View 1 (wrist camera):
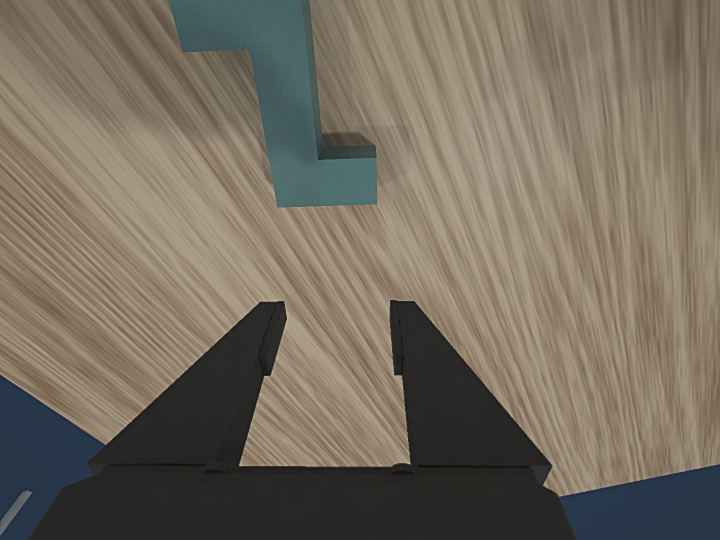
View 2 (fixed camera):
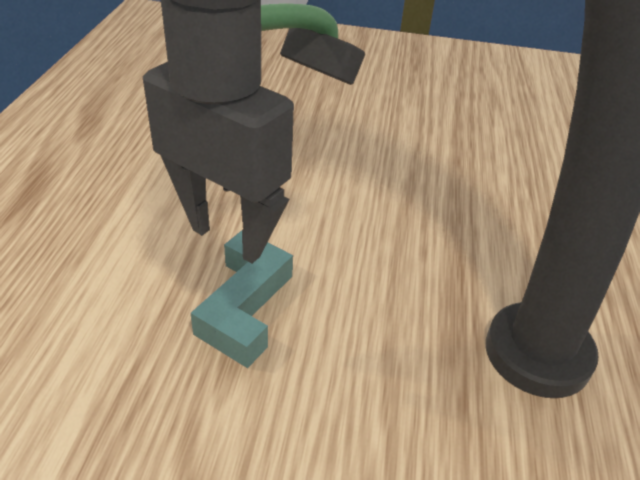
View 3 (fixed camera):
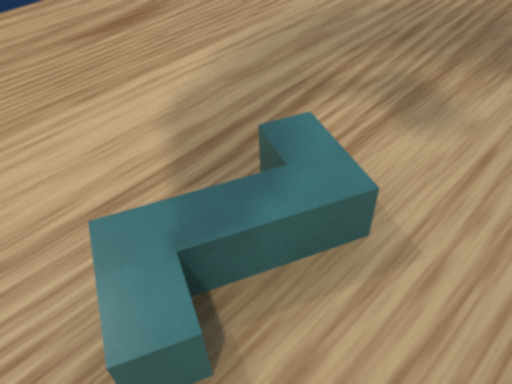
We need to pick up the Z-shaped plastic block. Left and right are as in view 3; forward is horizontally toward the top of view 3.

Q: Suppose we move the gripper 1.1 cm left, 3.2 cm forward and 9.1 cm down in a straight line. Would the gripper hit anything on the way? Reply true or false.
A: false
